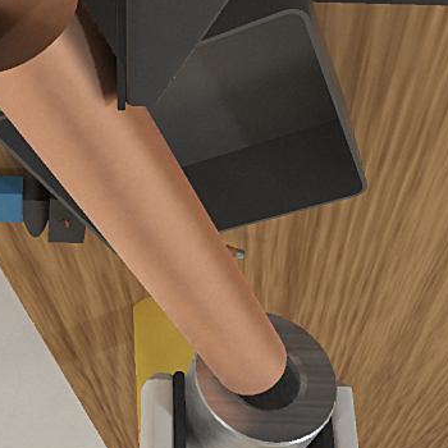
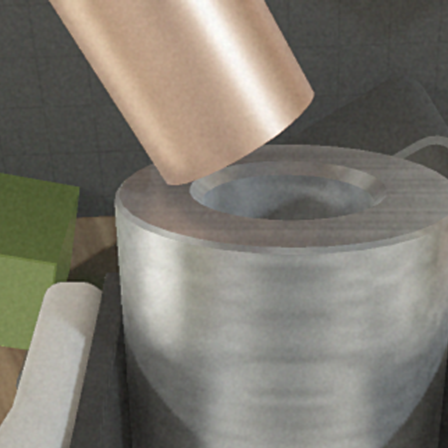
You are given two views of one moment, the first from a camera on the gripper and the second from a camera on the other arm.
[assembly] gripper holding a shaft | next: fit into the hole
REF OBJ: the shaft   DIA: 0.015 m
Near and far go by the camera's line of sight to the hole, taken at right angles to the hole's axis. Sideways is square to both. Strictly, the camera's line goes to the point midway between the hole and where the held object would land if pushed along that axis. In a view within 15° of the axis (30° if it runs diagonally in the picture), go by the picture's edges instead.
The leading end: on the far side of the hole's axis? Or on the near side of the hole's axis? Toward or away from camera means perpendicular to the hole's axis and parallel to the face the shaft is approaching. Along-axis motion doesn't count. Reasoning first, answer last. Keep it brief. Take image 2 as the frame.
Image 2: leading end at [238, 135], hole at [288, 187]
Image 1: leading end at [250, 360], hole at [265, 373]
Let g be the gap along the axis, d the offset away from image 2's camera, and s the offset to the right in image 2
s ≈ -4.4 mm
In image 2 it looks 4.4 mm out along the axis: 0.96 g + 0.3 d + 0.01 s = 4.4
In image 1 it looks 0.7 mm out along the axis: 0.51 g + 0.72 d + 0.47 s = 0.7
Solving: g = 4.4 mm, d = 0.7 mm
Answer: far side
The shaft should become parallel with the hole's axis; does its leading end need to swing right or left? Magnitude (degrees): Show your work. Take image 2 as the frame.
Leading end at [238, 135]
10 mm back along its center line: [177, 32]
If it were straight, that would be at [236, 15]
The difference has a component of 60.3 px left
At about 12.08 px/mm, that's 60.3 / 12.08 = 5.0 mm
Its back end leans asin(5.0 / 10) = 30° that way, so its leading end points right
Answer: 30° left
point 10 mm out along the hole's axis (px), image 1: [279, 351]
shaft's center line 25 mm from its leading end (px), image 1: [211, 304]
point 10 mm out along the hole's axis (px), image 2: [289, 72]
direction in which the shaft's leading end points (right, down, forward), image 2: [0.50, 0.77, 0.41]
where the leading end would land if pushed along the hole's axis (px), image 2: [238, 185]
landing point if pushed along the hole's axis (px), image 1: [244, 369]
